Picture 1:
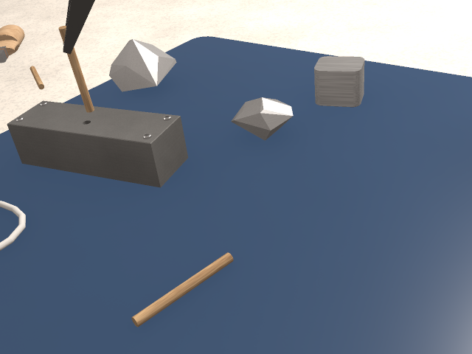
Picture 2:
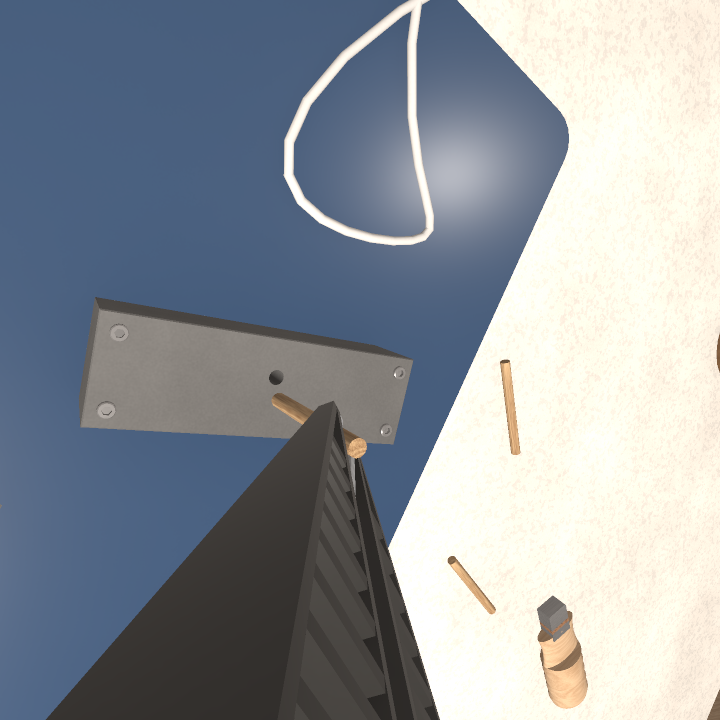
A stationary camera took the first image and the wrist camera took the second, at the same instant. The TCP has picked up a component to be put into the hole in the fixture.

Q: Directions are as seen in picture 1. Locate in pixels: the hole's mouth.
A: x=86, y=122
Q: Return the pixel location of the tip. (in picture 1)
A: x=90, y=110
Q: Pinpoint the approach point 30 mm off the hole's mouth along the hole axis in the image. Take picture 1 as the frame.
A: x=72, y=74
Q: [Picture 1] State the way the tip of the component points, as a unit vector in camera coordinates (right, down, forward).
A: [0.12, 0.79, 0.60]
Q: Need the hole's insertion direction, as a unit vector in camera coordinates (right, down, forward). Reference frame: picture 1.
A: [0.11, 0.83, 0.54]
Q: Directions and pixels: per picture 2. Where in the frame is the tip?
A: x=278, y=400
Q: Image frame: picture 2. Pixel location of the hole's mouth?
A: x=276, y=377
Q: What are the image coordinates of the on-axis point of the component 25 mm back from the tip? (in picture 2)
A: x=311, y=419
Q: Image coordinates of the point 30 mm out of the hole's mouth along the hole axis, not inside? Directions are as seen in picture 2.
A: x=315, y=404
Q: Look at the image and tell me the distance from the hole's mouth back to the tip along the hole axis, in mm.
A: 5 mm
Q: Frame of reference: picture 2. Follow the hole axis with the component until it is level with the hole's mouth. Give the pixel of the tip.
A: x=273, y=396
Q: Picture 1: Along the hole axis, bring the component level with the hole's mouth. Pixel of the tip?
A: x=92, y=117
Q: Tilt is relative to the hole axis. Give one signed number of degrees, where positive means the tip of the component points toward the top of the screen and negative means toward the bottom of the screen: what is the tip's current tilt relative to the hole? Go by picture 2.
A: -3.9
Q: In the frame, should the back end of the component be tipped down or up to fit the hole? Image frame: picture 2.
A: down
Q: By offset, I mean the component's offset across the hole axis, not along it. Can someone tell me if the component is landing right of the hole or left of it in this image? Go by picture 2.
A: It's landing left of it.
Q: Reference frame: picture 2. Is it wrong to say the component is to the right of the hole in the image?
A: Yes
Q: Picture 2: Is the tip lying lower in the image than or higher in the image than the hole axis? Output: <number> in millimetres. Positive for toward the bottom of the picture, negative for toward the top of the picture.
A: 6
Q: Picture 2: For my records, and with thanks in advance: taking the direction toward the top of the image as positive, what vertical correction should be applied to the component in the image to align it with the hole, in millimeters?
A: +6 mm
